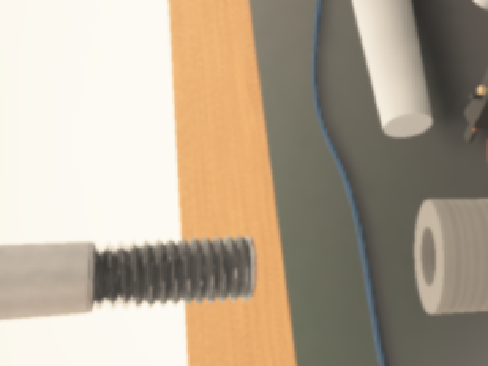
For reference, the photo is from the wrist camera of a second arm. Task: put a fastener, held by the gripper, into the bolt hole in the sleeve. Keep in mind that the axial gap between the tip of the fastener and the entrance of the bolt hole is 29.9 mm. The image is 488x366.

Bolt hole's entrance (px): (428, 256)
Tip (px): (250, 267)
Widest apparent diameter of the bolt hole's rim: 60 px
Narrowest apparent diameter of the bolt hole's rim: 15 px
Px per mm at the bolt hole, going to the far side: 1.4
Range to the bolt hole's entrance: 12.1 cm
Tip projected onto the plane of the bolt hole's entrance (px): (440, 259)

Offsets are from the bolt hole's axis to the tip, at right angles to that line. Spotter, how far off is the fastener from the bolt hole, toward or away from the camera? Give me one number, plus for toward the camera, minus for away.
+8.1 mm

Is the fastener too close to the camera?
Yes.

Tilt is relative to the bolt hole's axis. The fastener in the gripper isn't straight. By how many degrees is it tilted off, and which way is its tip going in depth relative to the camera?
11.6°, tip away from the camera

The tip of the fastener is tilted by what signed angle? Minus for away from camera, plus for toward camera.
-11.6°
